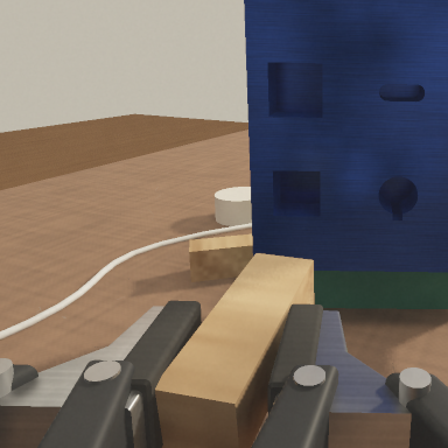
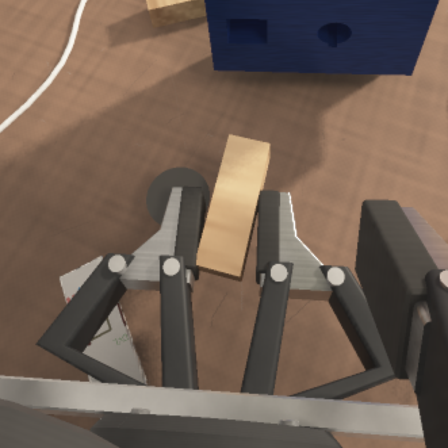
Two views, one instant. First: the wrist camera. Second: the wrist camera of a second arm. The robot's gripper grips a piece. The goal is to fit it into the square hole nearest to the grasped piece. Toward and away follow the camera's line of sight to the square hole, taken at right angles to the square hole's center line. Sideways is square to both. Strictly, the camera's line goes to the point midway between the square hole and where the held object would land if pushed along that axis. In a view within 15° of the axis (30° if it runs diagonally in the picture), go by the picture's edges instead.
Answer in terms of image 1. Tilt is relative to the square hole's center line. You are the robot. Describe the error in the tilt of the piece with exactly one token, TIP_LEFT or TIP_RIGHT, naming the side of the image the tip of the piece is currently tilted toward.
TIP_RIGHT
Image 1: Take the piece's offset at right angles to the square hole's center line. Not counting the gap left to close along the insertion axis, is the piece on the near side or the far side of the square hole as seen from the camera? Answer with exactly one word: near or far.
far
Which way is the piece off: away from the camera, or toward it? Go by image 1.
away
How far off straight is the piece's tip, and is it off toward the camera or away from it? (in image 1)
11°, toward the camera
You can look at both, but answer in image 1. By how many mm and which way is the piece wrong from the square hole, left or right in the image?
5.6 mm right
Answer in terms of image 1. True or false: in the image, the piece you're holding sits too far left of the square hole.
False
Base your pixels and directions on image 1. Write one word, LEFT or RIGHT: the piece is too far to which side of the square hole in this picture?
RIGHT
